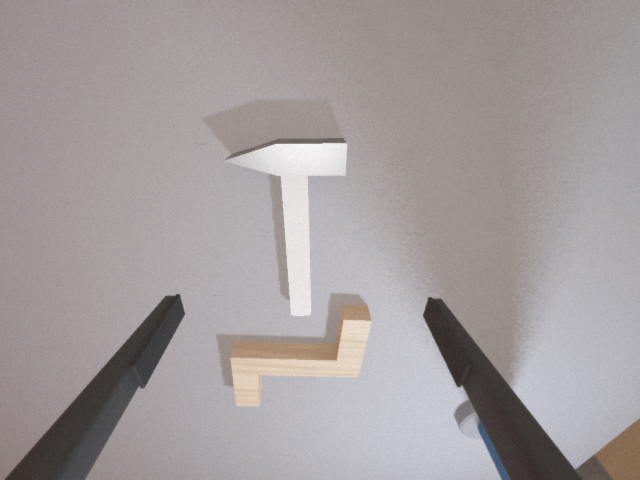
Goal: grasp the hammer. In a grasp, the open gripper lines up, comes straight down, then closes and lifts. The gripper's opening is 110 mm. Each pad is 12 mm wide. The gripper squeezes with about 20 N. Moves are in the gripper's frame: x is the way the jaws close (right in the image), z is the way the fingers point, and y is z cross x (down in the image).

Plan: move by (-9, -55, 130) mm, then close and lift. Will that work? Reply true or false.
false

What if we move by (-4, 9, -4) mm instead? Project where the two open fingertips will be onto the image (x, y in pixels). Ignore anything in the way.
(173, 325) and (414, 327)

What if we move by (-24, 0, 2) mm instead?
(130, 299) and (372, 302)

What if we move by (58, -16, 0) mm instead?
(315, 276) and (562, 280)

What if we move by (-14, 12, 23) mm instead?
(179, 290) and (381, 292)

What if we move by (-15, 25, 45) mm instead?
(195, 283) and (367, 285)

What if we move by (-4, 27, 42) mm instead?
(212, 289) and (385, 291)

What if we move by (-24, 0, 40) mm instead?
(168, 254) and (360, 258)
